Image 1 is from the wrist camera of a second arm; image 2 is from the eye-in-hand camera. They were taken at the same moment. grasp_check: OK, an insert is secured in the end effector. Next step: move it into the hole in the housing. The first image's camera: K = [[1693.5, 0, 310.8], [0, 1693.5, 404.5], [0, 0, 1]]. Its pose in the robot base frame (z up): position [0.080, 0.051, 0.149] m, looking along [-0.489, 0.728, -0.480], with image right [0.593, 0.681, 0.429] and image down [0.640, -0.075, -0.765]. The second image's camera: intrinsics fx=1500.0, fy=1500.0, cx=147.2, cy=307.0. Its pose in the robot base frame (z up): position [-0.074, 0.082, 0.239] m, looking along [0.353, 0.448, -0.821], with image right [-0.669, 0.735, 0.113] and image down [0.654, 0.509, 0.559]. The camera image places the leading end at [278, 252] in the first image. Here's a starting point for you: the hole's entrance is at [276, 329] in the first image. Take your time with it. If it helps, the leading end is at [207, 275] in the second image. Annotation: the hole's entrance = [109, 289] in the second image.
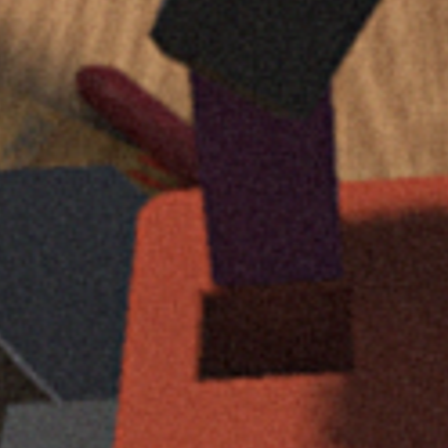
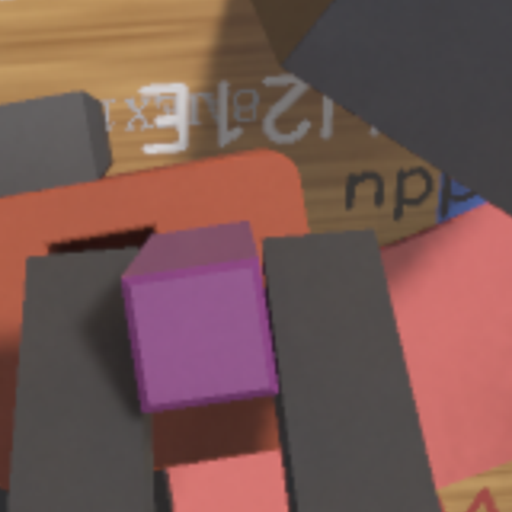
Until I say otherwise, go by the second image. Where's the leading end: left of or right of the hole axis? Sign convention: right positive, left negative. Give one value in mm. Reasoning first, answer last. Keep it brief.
Leading end at [207, 275], hole at [109, 289]
Gap along the axis ≈ 0.1 mm
Pushed straight in, it lands at [207, 275]
Its miss has a component of 98.4 px right
Scale that way ≈ 7.72 px/mm
Offset = 98.4 / 7.72 = 12.7 mm
Answer: 12.7
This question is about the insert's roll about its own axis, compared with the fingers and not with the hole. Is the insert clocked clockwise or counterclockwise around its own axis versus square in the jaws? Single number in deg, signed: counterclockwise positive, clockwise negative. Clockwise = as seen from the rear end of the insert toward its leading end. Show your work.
Across its leading end, its midline runs from [165, 281] to [250, 268]
Square in the fingers, that would run from [165, 278] to [250, 272]
So it's rolled about 4° counterclockwise
Answer: 4
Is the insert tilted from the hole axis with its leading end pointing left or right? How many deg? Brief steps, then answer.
Leading end at [207, 275]
50 mm back along its center line: [201, 324]
If it were straight, that would be at [201, 324]
The difference has a component of 0.0 px left
At about 10.43 px/mm, that's 0.0 / 10.43 = 0.0 mm
Its rear end leans asin(0.0 / 50) = 0° that way
Answer: 0°
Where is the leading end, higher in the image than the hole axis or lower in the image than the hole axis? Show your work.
Leading end at [207, 275], hole at [109, 289]
Gap along the axis ≈ 0.1 mm
Pushed straight in, it lands at [207, 275]
Its miss has a component of 14.9 px up in the image
Scale that way ≈ 7.69 px/mm
Offset = 14.9 / 7.69 = 1.9 mm
Answer: Higher
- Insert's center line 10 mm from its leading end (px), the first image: [271, 163]
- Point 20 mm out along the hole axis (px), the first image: [260, 137]
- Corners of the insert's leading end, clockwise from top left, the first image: [224, 225], [333, 220], [334, 280], [220, 286]
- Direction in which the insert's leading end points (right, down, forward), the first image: [0.06, 0.79, 0.61]
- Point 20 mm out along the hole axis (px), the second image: [96, 307]
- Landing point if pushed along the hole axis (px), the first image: [278, 253]
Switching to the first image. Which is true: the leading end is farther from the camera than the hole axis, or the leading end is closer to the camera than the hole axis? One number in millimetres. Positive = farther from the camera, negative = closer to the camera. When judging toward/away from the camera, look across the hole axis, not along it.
12.9
